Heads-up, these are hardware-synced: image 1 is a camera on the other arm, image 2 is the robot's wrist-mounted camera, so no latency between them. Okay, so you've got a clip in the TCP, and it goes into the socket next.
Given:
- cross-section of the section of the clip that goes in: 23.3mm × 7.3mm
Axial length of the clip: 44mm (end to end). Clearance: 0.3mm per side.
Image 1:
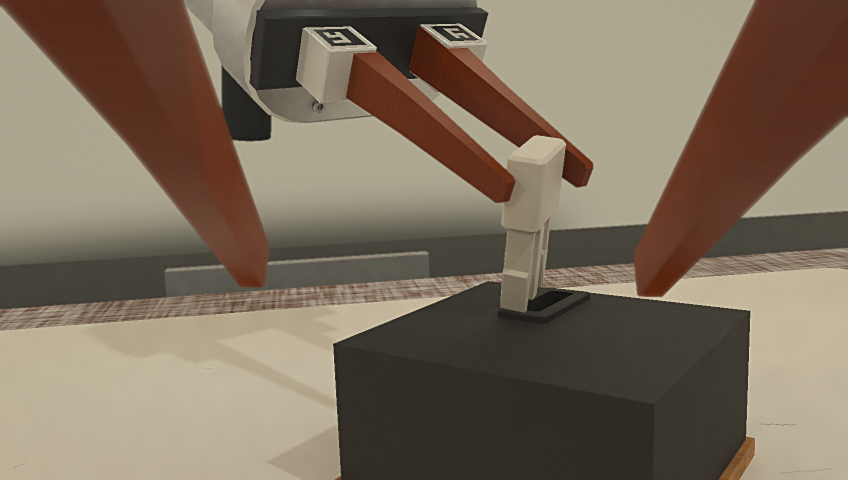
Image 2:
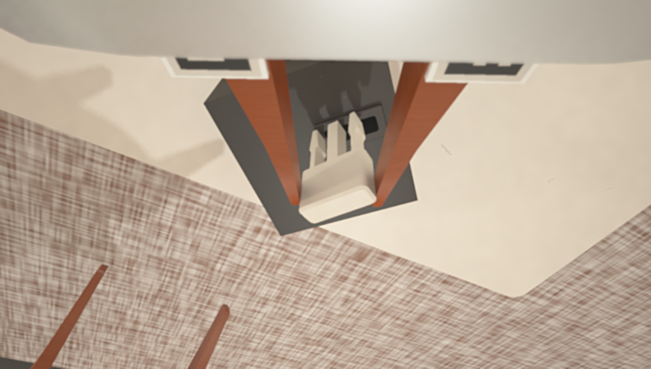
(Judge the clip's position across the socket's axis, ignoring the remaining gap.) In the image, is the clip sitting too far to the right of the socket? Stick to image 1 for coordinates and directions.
No
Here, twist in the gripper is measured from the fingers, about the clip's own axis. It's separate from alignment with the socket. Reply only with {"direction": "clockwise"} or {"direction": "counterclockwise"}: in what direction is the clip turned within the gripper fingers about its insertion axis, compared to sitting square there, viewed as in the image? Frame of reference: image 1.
{"direction": "counterclockwise"}
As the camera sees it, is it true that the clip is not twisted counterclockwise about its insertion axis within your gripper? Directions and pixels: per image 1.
No
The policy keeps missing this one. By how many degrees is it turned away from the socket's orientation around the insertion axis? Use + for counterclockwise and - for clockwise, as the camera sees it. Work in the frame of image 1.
13°
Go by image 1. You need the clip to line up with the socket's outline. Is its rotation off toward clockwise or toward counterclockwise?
It's off toward counterclockwise.
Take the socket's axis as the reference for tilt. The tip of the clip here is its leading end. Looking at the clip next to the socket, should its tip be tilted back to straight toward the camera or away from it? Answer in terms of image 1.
Its tip should be tilted back toward the camera.
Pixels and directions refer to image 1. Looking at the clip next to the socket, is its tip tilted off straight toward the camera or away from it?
Its tip is tilted off away from the camera.
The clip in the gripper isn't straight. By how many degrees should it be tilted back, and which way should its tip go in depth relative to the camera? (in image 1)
11°, tip toward the camera
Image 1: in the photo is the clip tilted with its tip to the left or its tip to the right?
left
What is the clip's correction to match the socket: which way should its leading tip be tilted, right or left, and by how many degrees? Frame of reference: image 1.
Right, 7 degrees
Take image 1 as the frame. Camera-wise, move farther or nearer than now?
Farther
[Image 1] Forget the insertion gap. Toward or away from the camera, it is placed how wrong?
Too much toward the camera
